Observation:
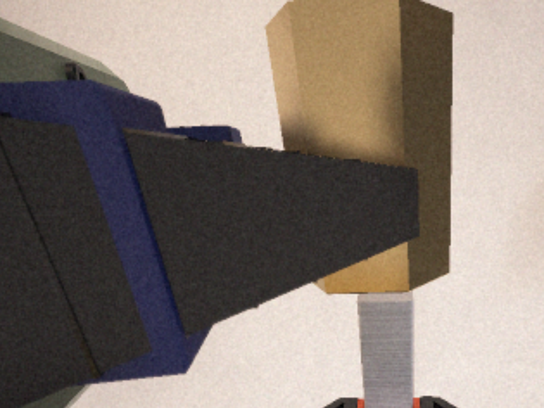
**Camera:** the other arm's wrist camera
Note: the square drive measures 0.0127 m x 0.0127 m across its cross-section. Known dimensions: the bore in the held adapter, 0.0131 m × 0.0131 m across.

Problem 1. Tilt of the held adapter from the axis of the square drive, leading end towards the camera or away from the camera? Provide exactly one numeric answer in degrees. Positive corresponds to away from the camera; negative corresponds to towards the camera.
-3
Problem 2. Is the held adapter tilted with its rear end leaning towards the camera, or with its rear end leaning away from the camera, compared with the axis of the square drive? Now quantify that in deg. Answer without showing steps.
away, 3 deg
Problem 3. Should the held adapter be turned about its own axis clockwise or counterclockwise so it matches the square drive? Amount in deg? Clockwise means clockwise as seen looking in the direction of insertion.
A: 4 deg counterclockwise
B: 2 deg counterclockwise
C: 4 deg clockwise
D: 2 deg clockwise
A
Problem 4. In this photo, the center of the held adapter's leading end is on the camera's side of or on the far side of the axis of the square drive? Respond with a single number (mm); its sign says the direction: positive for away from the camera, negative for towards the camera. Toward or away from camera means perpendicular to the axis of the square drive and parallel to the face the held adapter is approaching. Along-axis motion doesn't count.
-18.2
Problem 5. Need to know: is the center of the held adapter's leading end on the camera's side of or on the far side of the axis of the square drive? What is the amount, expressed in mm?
camera's side, 18.2 mm
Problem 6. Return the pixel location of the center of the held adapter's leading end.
(375, 276)
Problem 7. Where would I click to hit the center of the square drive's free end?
(385, 292)
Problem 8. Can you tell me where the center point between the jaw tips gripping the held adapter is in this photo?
(395, 192)
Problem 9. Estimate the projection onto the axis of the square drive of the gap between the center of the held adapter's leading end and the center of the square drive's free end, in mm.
9.2 mm
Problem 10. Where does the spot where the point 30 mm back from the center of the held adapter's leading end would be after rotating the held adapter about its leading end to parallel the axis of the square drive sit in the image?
(366, 77)
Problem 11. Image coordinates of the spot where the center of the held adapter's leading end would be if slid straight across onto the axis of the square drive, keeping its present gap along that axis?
(384, 251)
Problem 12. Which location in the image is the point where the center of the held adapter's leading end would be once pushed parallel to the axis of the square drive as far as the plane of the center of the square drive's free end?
(377, 321)
